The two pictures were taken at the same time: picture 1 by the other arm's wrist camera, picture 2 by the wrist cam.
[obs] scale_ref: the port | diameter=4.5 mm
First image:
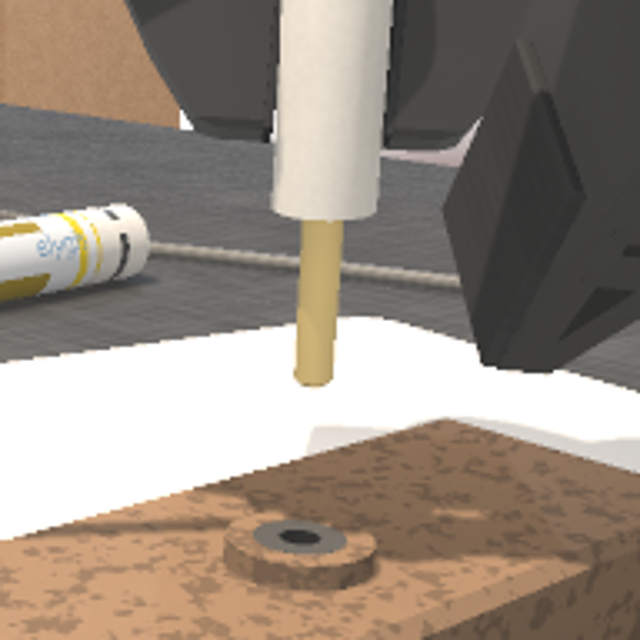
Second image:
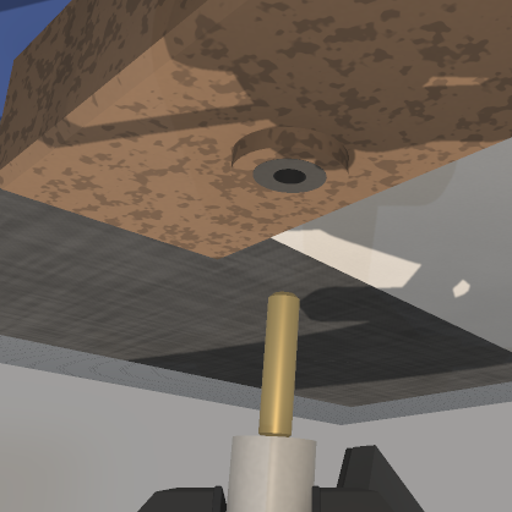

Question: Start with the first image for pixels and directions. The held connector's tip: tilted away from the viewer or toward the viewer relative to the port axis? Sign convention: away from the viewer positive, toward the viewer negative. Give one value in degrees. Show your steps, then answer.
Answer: If it were straight, the held connector would be seen about 75° from end-on
It's seen about 71° from end-on
Its back end leans 75 - 71 = 4° toward the viewer, so its tip points away from the viewer
Answer: 4
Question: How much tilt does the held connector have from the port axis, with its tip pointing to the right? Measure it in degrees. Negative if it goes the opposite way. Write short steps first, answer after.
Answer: Tip at [313, 383]
30 mm back along its center line: [331, 81]
If it were straight, that would be at [339, 79]
The difference has a component of 7.0 px to the left
At about 10.7 px/mm, that's 7.0 / 10.7 = 0.7 mm
Its back end leans asin(0.7 / 30) = 1° that way, so its tip points to the right
Answer: 1
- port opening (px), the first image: [299, 537]
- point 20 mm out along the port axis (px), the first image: [315, 355]
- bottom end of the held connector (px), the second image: [284, 294]
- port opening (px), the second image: [289, 176]
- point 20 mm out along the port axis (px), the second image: [283, 317]
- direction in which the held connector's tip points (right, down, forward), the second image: [0.05, -0.95, 0.30]
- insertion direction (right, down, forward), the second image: [0.03, -0.93, 0.37]
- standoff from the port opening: 17.0 mm
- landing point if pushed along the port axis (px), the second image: [289, 175]
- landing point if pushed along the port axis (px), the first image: [299, 537]
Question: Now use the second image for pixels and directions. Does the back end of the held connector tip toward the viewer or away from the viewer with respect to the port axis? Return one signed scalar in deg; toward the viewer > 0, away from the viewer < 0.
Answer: -4
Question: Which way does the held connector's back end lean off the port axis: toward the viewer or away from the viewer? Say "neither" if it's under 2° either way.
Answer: away
